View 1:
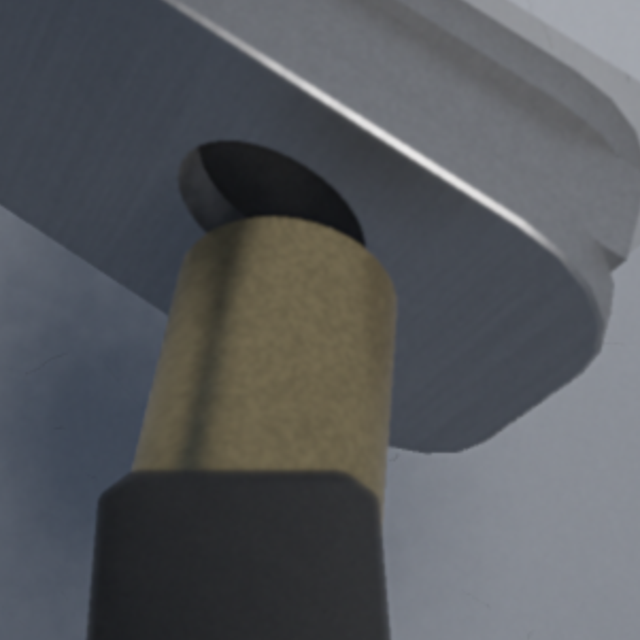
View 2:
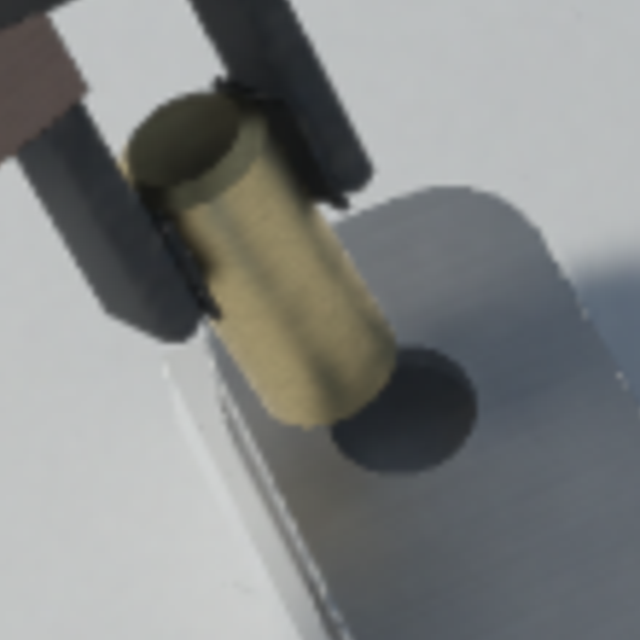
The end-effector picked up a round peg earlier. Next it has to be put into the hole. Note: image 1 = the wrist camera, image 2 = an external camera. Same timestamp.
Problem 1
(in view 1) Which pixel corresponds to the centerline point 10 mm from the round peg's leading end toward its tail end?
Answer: [273, 381]
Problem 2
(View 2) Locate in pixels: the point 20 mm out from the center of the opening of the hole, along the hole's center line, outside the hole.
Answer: [387, 319]
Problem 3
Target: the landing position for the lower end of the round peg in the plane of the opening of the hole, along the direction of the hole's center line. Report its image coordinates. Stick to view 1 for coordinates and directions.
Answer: [327, 199]
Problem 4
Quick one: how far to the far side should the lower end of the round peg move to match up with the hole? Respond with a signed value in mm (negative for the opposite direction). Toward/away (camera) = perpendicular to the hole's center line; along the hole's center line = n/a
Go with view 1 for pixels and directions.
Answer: 6
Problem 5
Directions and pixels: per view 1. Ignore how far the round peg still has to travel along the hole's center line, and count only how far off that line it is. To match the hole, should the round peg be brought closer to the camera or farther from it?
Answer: Farther
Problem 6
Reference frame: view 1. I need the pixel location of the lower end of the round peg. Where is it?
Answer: [289, 276]
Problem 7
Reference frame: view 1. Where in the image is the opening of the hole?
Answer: [269, 214]
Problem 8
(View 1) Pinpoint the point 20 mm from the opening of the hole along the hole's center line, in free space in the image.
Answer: [167, 406]
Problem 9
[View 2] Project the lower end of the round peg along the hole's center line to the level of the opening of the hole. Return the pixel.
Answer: [340, 411]
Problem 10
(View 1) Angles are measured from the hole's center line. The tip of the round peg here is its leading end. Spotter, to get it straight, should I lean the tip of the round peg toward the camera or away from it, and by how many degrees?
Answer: Toward the camera, 11°
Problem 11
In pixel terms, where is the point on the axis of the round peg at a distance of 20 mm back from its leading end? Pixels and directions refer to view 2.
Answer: [268, 273]
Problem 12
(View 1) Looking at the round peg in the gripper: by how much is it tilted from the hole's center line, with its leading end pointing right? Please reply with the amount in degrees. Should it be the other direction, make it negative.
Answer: -14
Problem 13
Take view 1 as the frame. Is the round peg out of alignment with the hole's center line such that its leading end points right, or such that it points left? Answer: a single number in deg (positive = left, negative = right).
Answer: 14
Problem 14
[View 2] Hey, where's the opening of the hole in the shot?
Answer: [402, 409]
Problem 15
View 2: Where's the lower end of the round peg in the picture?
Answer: [333, 375]
